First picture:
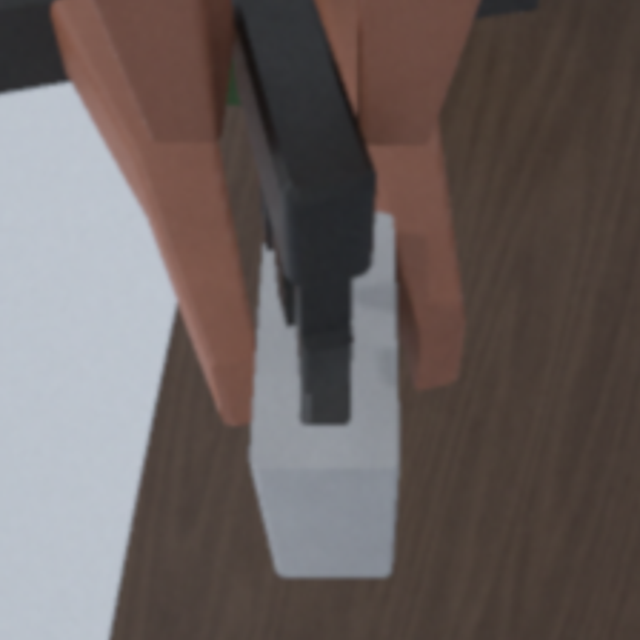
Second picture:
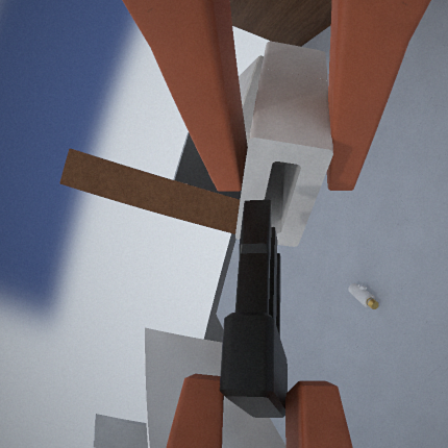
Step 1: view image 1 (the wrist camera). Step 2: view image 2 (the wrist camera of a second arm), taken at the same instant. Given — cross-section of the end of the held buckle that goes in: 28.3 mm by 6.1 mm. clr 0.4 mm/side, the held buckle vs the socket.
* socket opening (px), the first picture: (326, 332)
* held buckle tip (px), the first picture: (304, 307)
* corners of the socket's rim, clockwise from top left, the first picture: (305, 246), (351, 246), (351, 426), (298, 426)
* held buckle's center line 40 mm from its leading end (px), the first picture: (296, 87)
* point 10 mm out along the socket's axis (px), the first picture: (324, 292)
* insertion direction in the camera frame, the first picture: [0.01, 0.67, 0.75]
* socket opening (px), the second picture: (277, 201)
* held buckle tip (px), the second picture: (264, 232)
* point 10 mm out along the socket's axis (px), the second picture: (275, 233)
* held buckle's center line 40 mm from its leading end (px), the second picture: (259, 397)
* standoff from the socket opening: 9 mm
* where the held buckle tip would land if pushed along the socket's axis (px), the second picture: (266, 204)
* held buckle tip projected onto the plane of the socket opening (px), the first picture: (307, 342)
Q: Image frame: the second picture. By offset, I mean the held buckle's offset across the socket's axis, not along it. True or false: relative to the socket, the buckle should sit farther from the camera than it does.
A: False
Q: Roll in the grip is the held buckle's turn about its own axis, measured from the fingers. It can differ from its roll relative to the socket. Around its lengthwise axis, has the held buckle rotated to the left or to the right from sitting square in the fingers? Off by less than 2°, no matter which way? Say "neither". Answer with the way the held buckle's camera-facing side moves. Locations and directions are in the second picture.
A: left
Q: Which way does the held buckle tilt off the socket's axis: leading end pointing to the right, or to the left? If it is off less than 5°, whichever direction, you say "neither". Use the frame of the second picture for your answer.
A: neither
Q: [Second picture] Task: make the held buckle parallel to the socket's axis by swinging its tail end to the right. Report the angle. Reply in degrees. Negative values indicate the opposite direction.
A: -1
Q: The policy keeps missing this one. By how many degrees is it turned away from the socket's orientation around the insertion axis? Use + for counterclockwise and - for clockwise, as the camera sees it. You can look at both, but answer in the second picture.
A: 15°
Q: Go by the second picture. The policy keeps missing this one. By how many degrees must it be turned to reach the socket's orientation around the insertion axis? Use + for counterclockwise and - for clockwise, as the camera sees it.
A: -15°
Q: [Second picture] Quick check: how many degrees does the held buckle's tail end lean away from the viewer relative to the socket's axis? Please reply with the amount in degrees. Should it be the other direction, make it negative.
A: 0
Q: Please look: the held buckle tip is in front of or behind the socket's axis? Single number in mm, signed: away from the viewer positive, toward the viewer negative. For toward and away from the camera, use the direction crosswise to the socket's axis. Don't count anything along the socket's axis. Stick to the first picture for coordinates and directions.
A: -1
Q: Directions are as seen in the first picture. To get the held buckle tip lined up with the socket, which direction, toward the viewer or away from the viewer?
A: away
